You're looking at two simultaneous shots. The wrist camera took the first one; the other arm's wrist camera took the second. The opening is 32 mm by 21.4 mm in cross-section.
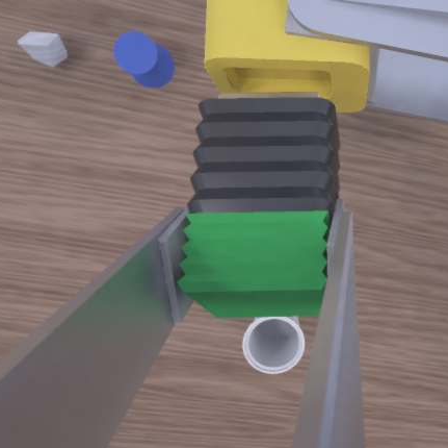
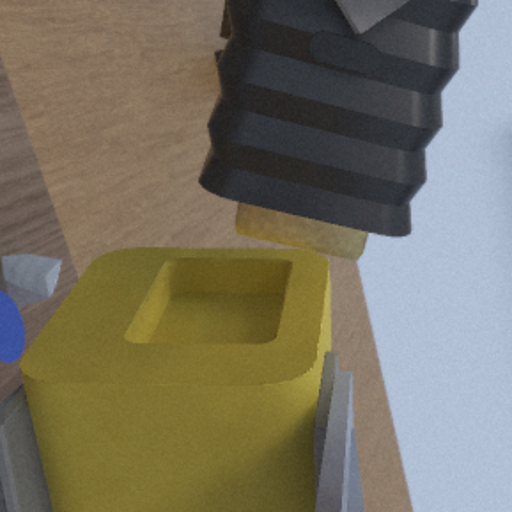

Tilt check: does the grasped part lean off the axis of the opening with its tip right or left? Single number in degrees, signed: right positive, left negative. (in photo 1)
+1
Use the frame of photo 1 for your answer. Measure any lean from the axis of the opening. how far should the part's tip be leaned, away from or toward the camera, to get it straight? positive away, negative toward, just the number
-14°
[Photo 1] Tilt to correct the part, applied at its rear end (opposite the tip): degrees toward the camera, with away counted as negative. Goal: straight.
-14°
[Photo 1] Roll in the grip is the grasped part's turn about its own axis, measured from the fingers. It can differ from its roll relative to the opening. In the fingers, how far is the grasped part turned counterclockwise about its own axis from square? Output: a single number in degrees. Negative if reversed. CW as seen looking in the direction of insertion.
+1
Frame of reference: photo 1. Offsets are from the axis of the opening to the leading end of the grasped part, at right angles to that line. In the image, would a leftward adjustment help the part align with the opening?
No
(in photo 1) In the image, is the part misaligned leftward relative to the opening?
Yes
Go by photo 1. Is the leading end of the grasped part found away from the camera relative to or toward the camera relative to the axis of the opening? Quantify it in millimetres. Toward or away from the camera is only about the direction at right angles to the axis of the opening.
Toward, 14 mm
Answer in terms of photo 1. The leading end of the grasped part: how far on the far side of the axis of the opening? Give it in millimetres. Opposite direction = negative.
-14
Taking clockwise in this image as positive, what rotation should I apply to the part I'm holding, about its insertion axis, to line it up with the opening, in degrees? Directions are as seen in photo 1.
+3°
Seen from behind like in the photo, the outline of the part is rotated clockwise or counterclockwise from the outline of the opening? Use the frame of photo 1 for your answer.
counterclockwise
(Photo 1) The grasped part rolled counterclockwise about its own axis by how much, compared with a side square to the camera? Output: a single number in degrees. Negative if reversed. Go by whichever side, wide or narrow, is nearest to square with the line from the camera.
+12
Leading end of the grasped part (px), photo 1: (275,110)
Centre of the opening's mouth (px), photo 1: (280,84)
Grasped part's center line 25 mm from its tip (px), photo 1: (270,186)
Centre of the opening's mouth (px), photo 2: (215,296)
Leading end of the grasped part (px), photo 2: (299,212)
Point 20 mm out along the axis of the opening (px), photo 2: (203,171)
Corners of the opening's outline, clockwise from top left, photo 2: (168,258), (291,259), (272,342), (124,341)
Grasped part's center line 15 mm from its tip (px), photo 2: (321,113)
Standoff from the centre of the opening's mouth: 14 mm
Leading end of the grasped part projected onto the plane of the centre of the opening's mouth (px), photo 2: (303,298)
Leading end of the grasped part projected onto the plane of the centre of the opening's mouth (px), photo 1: (276,64)
